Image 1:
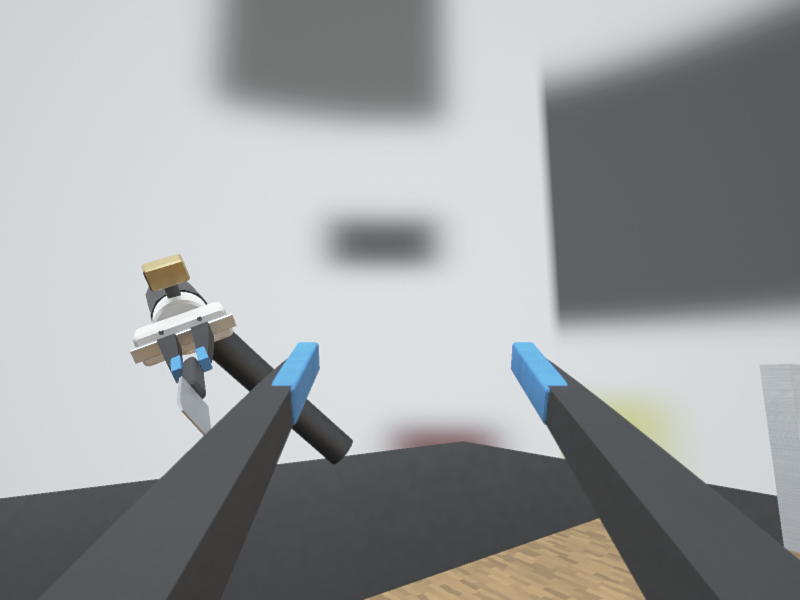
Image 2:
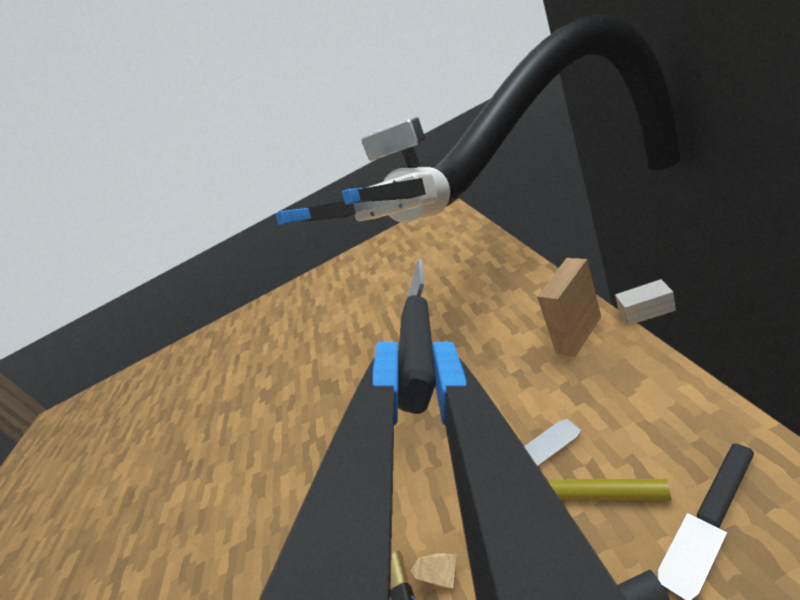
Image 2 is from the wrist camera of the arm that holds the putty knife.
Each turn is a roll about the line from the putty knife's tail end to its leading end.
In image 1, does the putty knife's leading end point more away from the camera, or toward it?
Toward
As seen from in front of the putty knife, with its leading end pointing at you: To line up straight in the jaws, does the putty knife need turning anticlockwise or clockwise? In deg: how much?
16° clockwise
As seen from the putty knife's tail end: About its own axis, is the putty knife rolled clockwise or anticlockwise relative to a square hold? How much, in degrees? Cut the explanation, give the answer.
16° clockwise
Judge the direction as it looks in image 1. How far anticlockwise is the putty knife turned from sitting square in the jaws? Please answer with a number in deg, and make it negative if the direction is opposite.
16
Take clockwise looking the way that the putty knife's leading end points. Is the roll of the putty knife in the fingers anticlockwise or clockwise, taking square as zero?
Clockwise
